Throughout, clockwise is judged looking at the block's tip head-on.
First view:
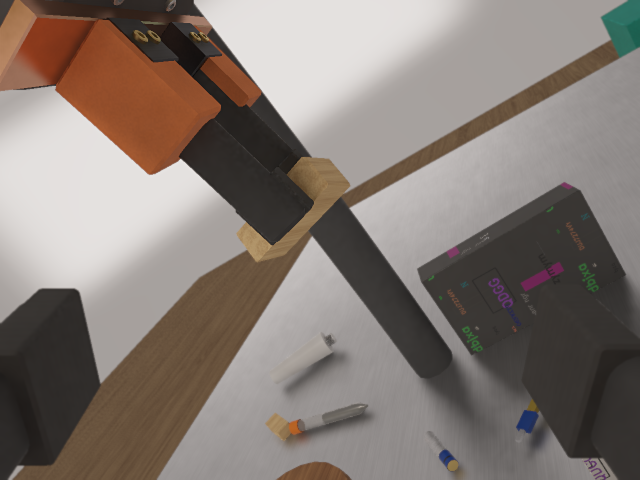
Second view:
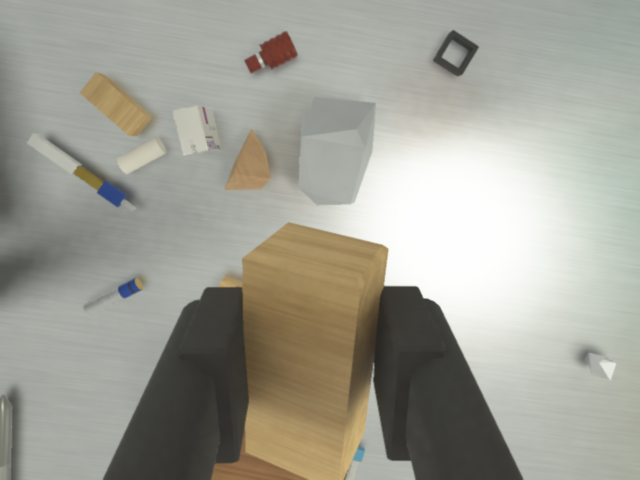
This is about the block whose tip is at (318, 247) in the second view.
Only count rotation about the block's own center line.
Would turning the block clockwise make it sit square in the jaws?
no
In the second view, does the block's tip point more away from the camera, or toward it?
toward
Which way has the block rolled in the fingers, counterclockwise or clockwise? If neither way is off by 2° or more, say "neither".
clockwise
